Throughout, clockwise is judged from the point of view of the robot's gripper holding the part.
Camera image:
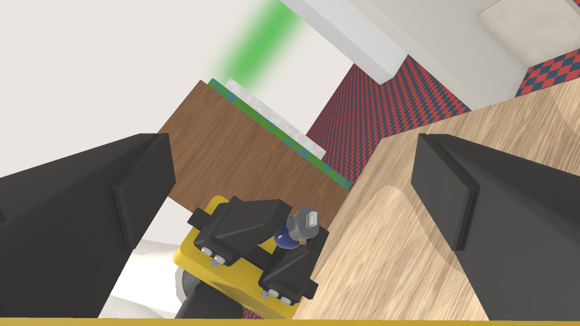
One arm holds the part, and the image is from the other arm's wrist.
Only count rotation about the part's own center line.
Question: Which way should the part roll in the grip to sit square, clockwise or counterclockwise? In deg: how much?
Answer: counterclockwise, 23°
